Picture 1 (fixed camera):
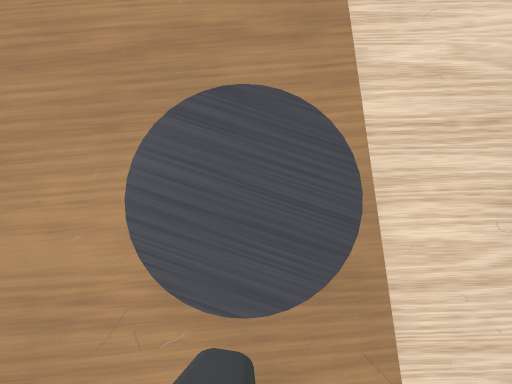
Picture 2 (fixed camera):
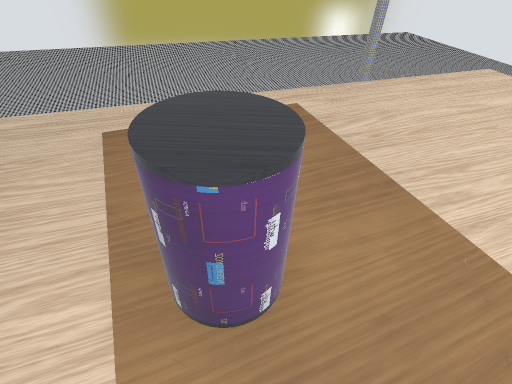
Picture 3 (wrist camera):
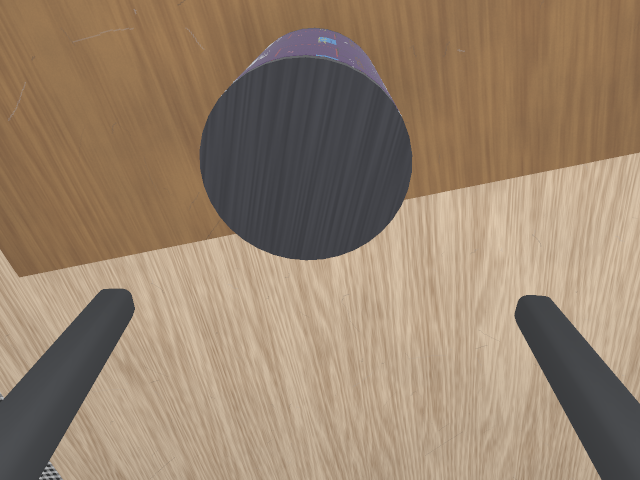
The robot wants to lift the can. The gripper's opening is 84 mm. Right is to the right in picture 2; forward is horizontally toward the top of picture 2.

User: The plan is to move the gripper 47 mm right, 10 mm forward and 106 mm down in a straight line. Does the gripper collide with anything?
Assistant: No
